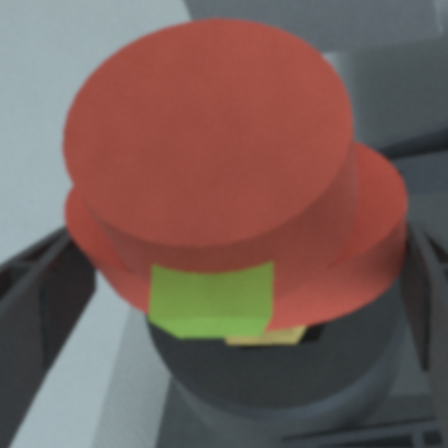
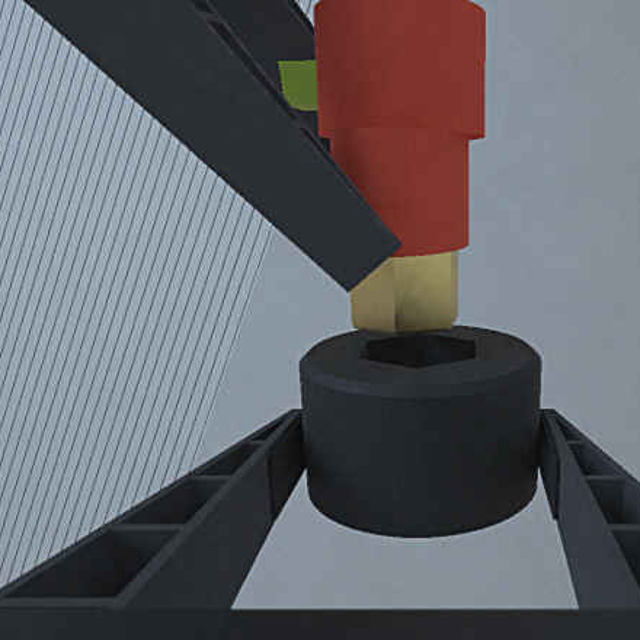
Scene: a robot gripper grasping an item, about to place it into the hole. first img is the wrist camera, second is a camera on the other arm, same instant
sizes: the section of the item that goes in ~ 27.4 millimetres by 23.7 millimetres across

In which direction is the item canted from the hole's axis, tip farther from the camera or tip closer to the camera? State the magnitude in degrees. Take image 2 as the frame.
closer, 2.7°
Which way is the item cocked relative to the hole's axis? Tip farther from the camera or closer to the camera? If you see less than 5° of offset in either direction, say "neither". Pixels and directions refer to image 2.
neither
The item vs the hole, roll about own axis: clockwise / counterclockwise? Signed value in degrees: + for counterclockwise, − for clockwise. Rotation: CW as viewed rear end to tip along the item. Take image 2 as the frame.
-6.3
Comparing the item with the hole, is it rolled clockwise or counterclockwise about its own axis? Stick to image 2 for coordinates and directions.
clockwise
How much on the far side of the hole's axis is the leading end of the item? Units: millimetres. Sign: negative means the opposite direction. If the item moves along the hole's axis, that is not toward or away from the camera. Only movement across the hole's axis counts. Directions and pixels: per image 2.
2.2
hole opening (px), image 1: (274, 283)
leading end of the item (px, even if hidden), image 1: (264, 289)
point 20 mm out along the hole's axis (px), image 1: (267, 248)
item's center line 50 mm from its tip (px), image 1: (226, 184)
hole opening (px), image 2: (419, 349)
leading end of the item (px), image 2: (406, 324)
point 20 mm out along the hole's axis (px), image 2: (418, 267)
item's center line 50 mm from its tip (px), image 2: (402, 108)
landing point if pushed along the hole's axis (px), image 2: (407, 347)
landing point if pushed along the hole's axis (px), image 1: (266, 298)
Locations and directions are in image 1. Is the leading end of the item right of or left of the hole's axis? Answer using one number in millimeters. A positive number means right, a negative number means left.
-2.2
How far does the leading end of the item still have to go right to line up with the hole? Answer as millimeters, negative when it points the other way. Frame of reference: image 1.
2.2
